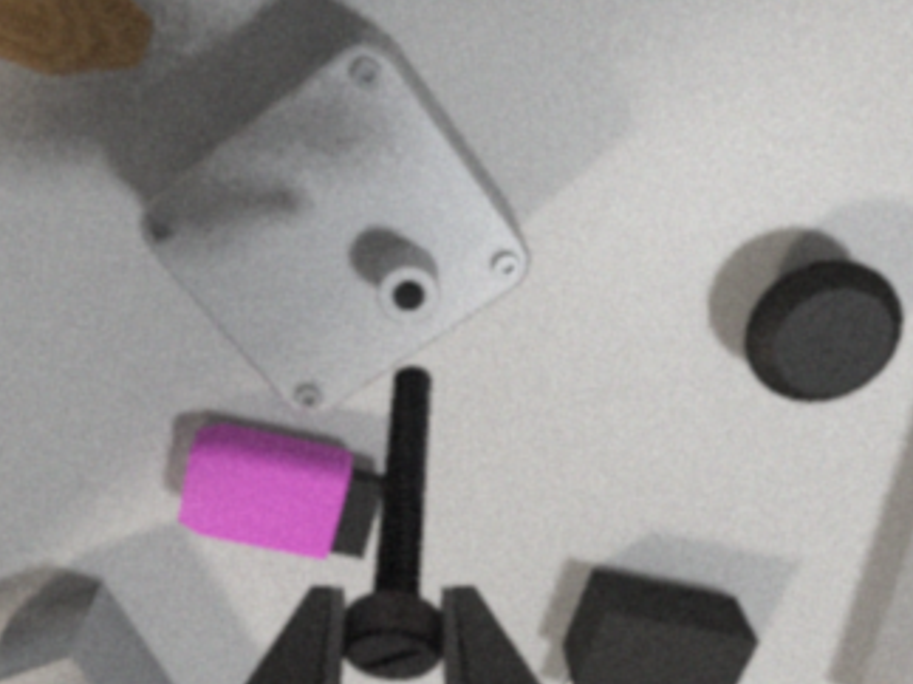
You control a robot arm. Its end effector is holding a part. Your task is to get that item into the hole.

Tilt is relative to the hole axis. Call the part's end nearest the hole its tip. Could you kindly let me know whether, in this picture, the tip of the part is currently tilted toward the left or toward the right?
The tip is tilted toward the right.
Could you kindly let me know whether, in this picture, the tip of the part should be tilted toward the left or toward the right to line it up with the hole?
The tip should be tilted toward the left.
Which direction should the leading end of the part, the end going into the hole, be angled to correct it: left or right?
left
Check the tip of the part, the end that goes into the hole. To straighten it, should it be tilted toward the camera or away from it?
Away from it
